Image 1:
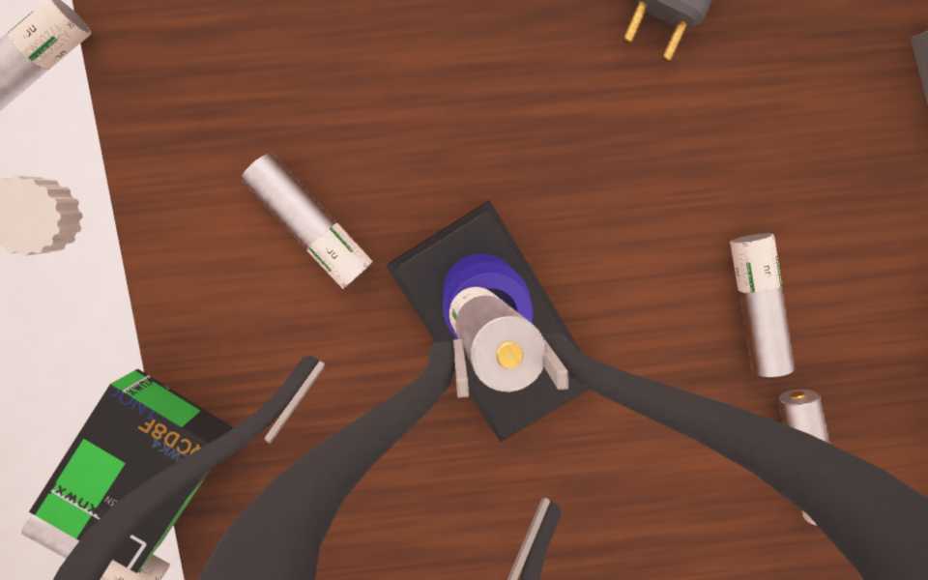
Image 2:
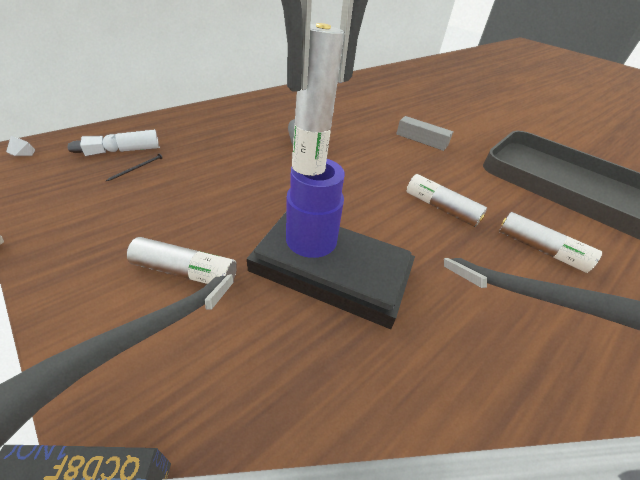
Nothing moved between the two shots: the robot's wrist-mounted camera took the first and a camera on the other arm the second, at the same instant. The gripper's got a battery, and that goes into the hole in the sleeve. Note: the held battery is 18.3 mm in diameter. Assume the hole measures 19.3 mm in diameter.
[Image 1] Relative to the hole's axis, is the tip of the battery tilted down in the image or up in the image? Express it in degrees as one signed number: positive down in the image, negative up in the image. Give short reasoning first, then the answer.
Tip at (475, 313)
50 mm back along its center line: (498, 342)
If it were straight, that would be at (485, 349)
The difference has a component of 7.3 px up in the image
At about 3.71 px/mm, that's 7.3 / 3.71 = 2.0 mm
Its tail end leans asin(2.0 / 50) = 2° that way, so its tip points down in the image
=> +2
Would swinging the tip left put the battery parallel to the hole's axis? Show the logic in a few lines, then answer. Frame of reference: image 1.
Tip at (475, 313)
50 mm back along its center line: (498, 342)
If it were straight, that would be at (485, 349)
The difference has a component of 13.1 px right
At about 3.8 px/mm, that's 13.1 / 3.8 = 3.4 mm
Its tail end leans asin(3.4 / 50) = 4° that way, so its tip points left
=> no
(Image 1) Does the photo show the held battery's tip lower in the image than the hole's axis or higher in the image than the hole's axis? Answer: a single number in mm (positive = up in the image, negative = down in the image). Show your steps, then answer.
Tip at (475, 313), hole at (490, 315)
Gap along the axis ≈ 2.8 mm
Pushed straight in, it lands at (475, 311)
Its miss has a component of 3.8 px up in the image
Scale that way ≈ 2.78 px/mm
Offset = 3.8 / 2.78 = 1.4 mm
=> +1.4
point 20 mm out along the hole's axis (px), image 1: (495, 327)
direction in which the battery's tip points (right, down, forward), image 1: [-0.10, -0.11, 0.99]
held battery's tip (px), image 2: (308, 167)
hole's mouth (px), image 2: (317, 170)
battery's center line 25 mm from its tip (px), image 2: (313, 122)
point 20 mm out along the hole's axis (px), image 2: (320, 137)
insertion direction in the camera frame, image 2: [-0.08, 0.72, 0.69]
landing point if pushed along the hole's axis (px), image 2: (308, 172)
